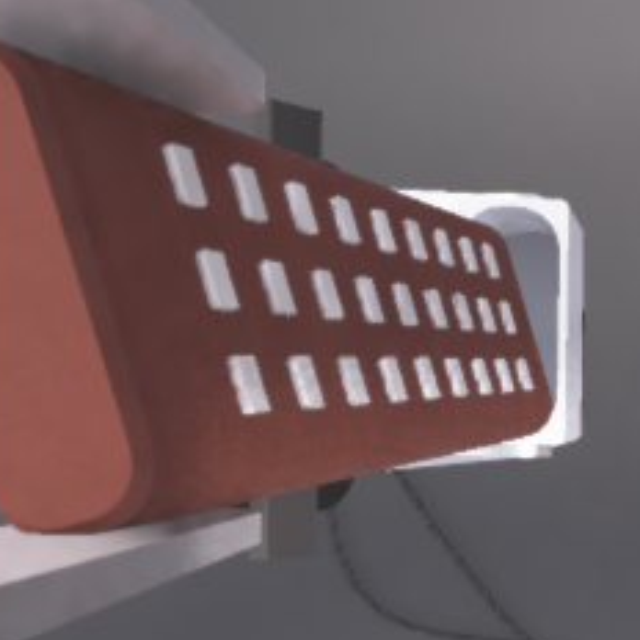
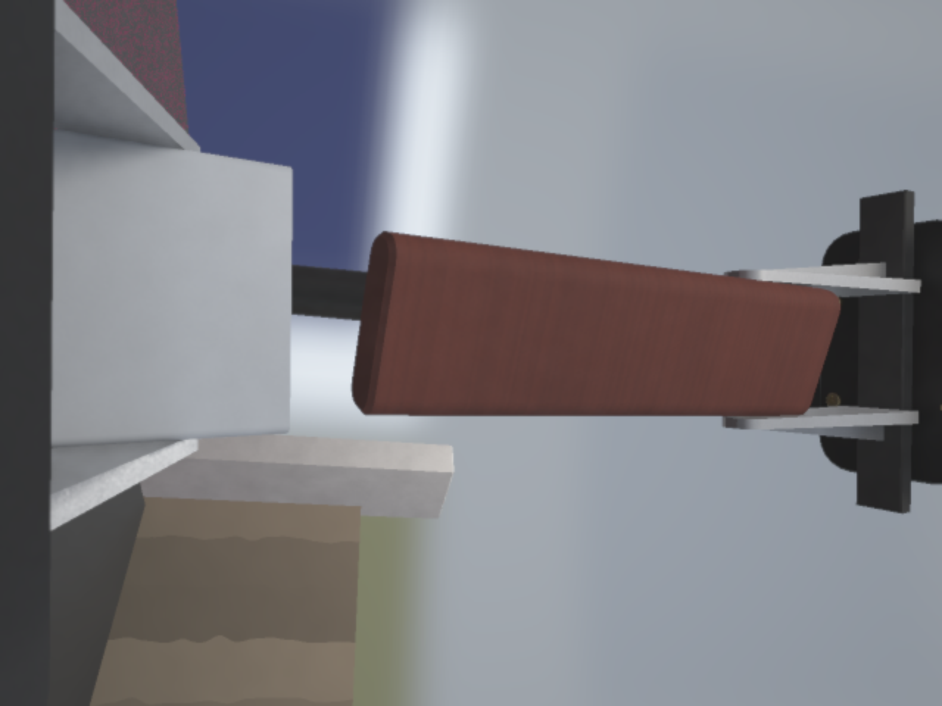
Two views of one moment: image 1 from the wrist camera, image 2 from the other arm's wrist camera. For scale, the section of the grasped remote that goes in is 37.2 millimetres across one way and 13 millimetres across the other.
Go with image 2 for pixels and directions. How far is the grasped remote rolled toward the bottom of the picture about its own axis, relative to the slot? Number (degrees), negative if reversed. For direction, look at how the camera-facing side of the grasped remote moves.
17

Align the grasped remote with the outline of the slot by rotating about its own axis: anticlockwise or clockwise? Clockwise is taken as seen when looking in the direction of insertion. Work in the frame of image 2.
Clockwise

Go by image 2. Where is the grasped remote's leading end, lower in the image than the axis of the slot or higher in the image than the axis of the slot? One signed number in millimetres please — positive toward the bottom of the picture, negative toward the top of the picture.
3.3

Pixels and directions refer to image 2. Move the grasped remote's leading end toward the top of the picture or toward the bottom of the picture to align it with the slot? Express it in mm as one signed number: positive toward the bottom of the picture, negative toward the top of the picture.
-3.3

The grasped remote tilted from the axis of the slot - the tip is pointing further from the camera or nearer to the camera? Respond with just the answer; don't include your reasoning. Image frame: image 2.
Further

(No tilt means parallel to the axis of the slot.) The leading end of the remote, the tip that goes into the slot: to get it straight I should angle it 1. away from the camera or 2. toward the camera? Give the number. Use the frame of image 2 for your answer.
2

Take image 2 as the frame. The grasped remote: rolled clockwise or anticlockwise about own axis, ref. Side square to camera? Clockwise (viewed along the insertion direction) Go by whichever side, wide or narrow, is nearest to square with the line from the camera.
Anticlockwise

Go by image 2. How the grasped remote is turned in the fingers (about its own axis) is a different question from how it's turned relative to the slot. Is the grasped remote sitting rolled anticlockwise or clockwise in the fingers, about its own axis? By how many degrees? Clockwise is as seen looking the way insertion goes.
17° anticlockwise

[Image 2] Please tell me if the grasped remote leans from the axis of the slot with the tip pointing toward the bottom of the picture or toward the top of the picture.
Up
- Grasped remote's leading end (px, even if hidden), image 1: (495, 332)
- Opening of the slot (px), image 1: (508, 321)
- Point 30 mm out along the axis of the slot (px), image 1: (483, 309)
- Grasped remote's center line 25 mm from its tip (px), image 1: (451, 329)
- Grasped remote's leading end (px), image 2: (368, 324)
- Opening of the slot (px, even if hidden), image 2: (269, 303)
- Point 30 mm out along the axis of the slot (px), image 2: (412, 309)
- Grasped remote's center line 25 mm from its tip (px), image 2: (479, 331)
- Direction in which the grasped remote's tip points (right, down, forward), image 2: [-0.88, -0.04, -0.47]
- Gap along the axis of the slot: 20.3 mm
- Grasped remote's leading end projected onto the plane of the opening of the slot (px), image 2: (268, 321)
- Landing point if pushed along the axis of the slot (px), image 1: (510, 339)

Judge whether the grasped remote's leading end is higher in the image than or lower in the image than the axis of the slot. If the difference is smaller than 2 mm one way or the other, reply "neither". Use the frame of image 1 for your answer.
Lower

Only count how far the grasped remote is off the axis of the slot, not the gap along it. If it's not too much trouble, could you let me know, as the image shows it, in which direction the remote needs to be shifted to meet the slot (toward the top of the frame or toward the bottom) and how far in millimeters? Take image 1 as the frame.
Toward the top of the frame, 3.3 mm
